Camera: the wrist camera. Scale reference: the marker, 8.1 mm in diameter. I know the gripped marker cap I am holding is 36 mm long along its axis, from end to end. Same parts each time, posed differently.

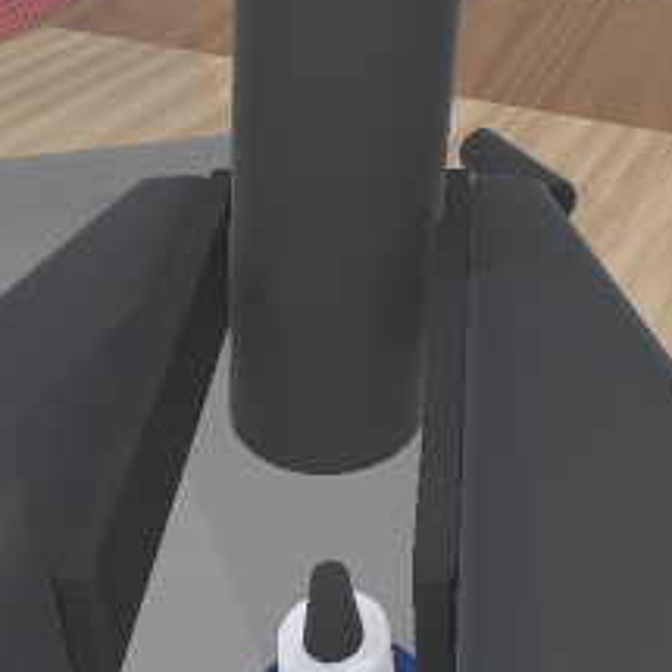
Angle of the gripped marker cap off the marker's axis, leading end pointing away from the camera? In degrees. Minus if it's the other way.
1
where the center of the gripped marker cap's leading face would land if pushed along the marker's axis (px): (336, 539)

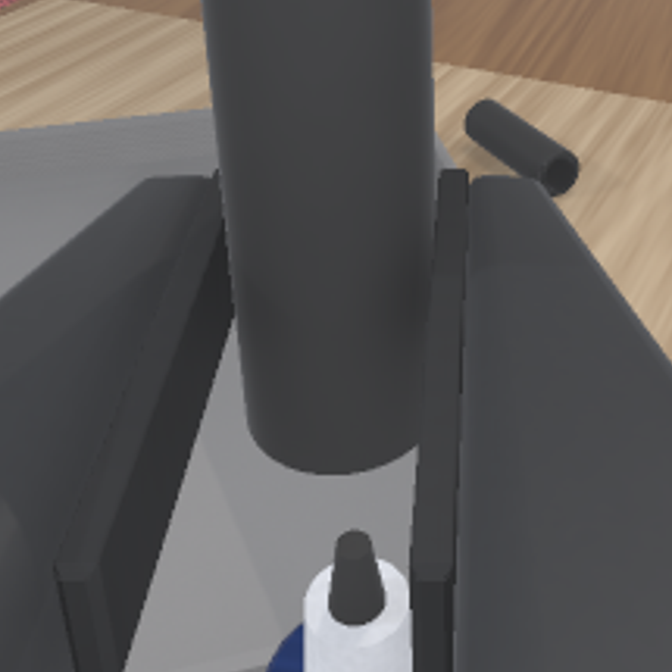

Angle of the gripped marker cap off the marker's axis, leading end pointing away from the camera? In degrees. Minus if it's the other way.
0
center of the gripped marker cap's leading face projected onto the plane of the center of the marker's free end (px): (353, 544)

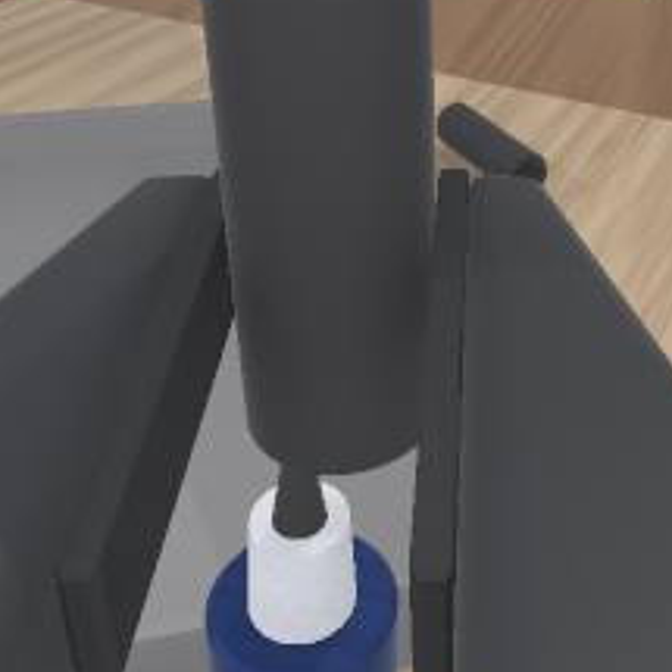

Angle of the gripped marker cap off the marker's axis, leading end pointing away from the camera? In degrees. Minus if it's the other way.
1
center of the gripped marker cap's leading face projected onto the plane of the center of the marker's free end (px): (346, 529)

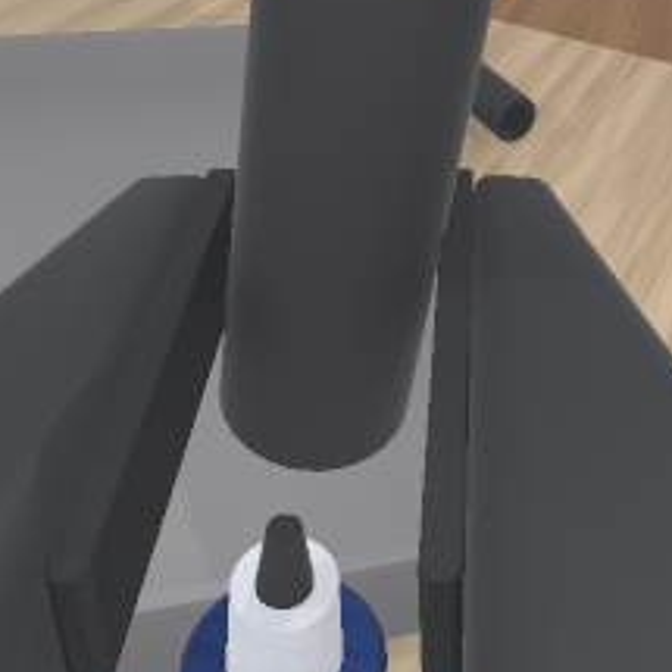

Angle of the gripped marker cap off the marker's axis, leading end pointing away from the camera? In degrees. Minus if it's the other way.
5
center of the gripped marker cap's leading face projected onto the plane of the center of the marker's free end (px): (314, 489)

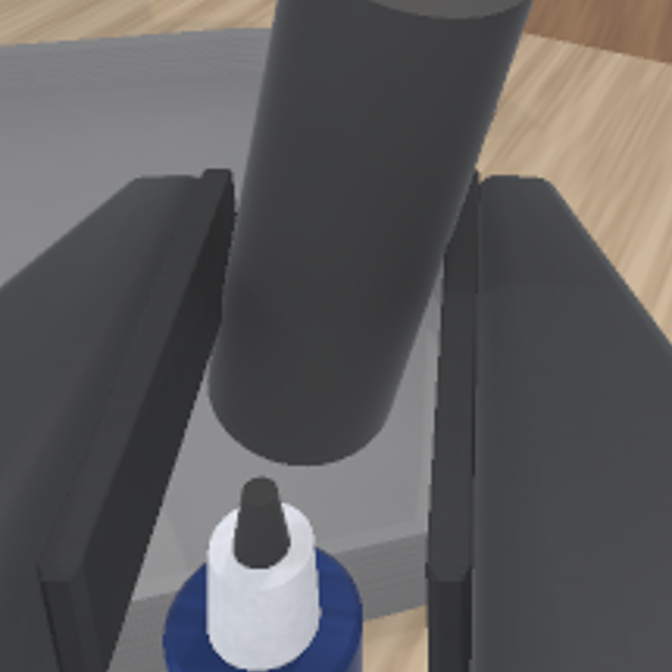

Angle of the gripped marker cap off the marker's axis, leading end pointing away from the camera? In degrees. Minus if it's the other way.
11
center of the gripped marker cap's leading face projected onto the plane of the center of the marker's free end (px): (303, 485)

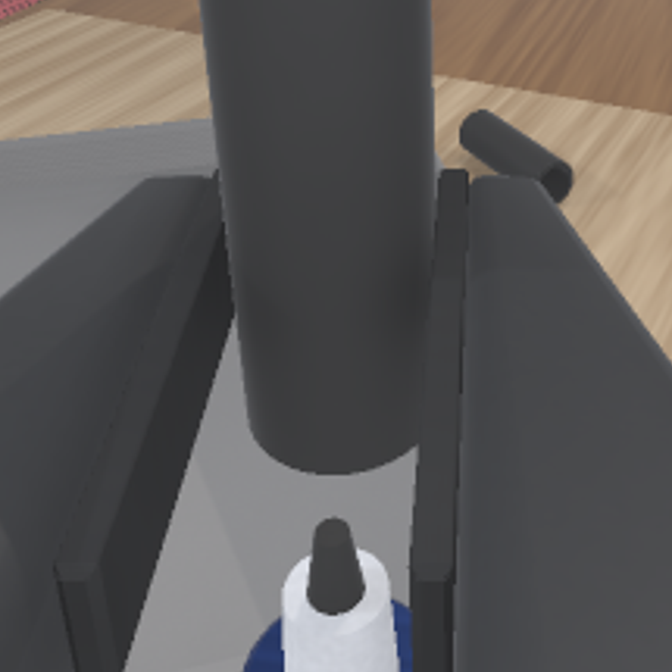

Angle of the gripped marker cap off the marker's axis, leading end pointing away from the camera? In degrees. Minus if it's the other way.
2
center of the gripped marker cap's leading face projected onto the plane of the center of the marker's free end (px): (352, 531)

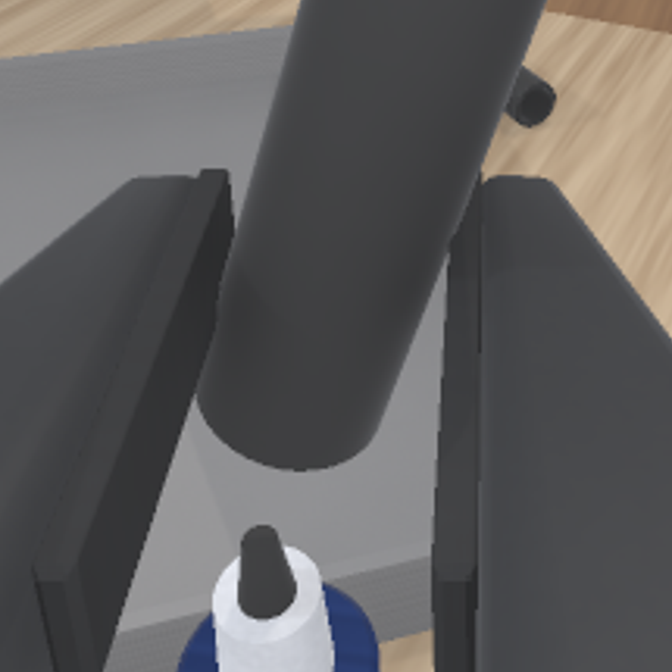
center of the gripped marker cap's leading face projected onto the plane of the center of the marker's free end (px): (302, 504)

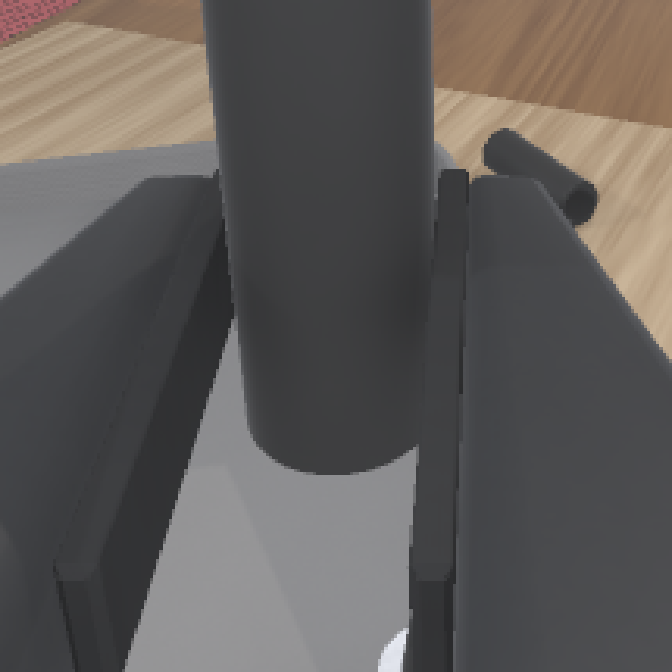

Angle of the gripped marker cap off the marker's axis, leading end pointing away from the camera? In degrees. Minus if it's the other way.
1
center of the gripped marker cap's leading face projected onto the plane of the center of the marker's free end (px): (357, 612)
